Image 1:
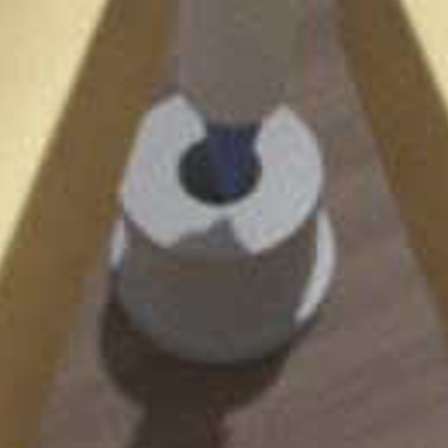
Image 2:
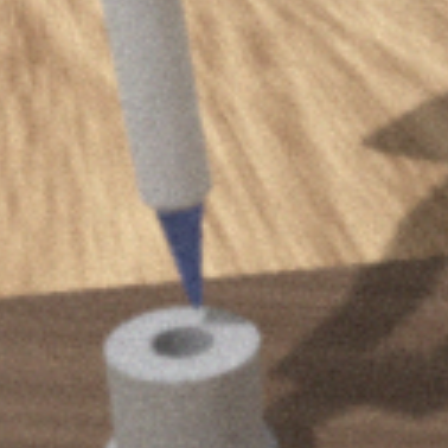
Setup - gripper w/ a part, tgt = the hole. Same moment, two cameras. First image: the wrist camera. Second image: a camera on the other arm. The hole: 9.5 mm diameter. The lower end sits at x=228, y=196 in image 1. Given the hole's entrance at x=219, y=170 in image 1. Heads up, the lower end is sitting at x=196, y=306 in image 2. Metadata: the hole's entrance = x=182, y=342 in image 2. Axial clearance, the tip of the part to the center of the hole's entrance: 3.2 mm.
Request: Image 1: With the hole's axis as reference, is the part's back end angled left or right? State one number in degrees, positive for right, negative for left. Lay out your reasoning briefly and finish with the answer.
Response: Lower end at x=228, y=196
30 mm back along its center line: x=237, y=10
If it were straight, that would be at x=223, y=33
The difference has a component of 15.1 px right
At about 10.74 px/mm, that's 15.1 / 10.74 = 1.4 mm
Its back end leans asin(1.4 / 30) = 3° that way, so its lower end points left
=> 3

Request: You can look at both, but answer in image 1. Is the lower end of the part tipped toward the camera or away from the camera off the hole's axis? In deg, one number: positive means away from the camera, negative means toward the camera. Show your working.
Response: If it were straight, the part would be seen about 31° from end-on
It's seen about 36° from end-on
Its back end leans 36 - 31 = 5° away from the camera, so its lower end points toward the camera
=> -5

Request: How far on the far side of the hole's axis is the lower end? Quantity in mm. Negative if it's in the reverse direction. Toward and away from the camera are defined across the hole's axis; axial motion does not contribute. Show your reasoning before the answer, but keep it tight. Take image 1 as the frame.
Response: Image 1: lower end at x=228, y=196, hole at x=219, y=170
Image 2: lower end at x=196, y=306, hole at x=182, y=342
Let g be the gap along the axis, d the offset away from image 1's camera, and s the offset to the right in image 1
s ≈ 0.9 mm
In image 1 it looks -3.0 mm out along the axis: 0.52 g + 0.85 d = -3.0
In image 2 it looks 5.2 mm out along the axis: 0.88 g - 0.38 d + 0.29 s = 5.2
Solving: g = 3.2 mm, d = -5.5 mm
=> -5.5

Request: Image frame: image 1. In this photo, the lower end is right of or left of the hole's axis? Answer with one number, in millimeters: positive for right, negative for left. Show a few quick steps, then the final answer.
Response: Lower end at x=228, y=196, hole at x=219, y=170
Gap along the axis ≈ 3.2 mm
Pushed straight in, it lands at x=229, y=211
Its miss has a component of 8.5 px right
Scale that way ≈ 9.13 px/mm
Offset = 8.5 / 9.13 = 0.9 mm
=> 0.9
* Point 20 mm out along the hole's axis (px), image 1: x=215, y=67
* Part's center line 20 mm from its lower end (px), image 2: x=175, y=185
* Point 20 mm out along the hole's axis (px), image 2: x=172, y=217
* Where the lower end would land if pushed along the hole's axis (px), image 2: x=198, y=325

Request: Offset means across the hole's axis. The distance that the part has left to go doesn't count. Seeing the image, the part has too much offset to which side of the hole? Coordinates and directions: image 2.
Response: The right

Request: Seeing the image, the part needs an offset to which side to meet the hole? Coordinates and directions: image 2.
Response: The left
